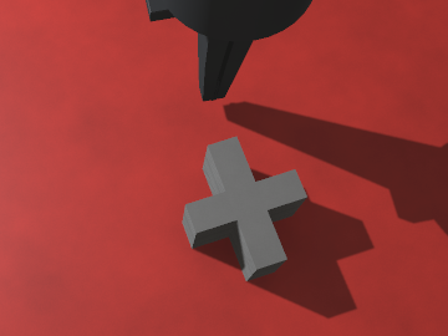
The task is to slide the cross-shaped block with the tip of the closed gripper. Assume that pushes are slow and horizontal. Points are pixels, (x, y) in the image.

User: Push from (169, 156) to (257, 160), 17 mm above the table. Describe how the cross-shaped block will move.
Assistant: It slides, and turns clockwise by about 45° (seen from above).
